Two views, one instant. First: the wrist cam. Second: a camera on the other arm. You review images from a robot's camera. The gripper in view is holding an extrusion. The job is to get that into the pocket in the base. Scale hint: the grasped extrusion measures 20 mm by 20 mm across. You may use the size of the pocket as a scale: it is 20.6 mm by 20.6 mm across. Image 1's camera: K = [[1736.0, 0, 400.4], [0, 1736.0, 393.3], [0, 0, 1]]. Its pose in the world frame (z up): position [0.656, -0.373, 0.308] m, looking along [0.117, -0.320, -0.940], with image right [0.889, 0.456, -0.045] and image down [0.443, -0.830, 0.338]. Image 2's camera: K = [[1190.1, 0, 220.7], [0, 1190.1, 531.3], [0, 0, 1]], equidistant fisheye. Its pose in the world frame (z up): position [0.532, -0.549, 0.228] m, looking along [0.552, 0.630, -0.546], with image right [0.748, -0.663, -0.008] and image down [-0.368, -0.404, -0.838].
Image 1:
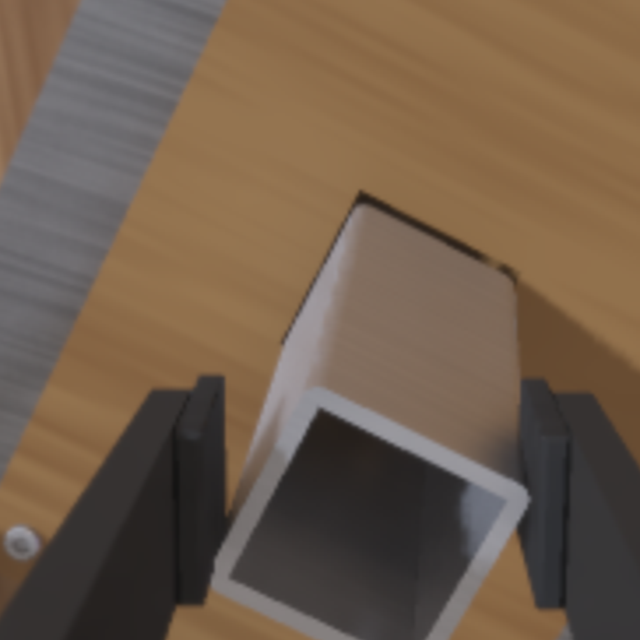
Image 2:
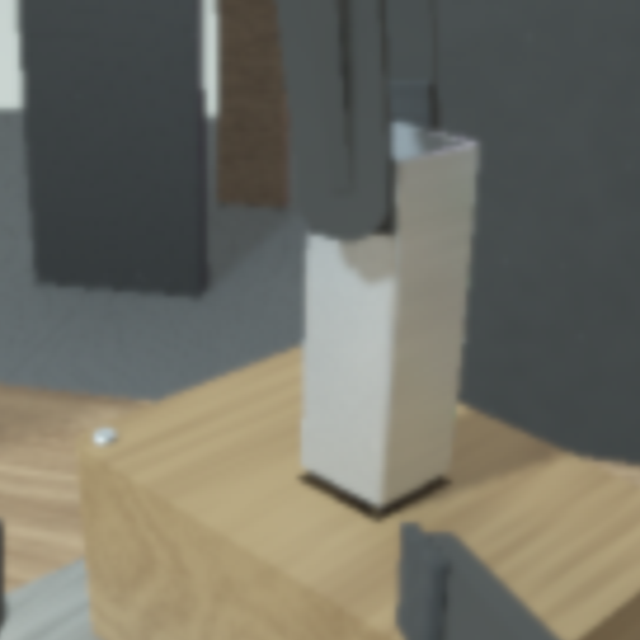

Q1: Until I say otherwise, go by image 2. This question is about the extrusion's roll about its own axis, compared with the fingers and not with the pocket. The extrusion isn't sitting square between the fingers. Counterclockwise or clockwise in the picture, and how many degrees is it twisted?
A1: Clockwise, 26°
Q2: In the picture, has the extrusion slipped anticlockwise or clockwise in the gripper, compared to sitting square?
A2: clockwise
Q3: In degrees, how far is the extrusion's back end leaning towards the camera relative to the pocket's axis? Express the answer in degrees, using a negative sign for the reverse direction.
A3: 0
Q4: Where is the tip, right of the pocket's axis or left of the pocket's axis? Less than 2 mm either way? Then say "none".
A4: none
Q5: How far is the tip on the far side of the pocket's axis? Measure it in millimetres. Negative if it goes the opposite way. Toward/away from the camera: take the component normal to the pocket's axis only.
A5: -0.1
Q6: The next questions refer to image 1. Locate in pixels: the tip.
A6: (398, 317)
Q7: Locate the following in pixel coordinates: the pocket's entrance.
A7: (399, 308)
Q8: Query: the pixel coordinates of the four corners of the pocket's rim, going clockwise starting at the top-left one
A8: (359, 189), (521, 272), (437, 422), (280, 344)
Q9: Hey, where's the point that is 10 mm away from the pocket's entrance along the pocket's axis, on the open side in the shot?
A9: (395, 335)
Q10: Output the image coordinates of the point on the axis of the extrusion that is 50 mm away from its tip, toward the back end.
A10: (373, 491)
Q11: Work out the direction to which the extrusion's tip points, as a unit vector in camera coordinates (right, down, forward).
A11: [0.04, -0.34, 0.94]
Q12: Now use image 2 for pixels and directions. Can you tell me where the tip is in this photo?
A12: (375, 465)
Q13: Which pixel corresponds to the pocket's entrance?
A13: (374, 480)
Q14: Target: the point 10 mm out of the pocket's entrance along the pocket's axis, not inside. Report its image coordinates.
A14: (377, 431)
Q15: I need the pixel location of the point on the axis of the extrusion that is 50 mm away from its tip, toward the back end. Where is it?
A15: (391, 198)
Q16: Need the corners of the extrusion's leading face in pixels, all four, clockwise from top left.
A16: (297, 463), (371, 429), (453, 468), (379, 507)
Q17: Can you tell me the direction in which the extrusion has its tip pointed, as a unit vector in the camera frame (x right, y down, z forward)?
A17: [0.01, 0.84, 0.54]
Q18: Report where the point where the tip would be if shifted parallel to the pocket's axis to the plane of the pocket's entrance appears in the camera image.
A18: (374, 480)
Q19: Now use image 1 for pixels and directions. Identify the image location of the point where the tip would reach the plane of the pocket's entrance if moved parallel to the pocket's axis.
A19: (399, 309)
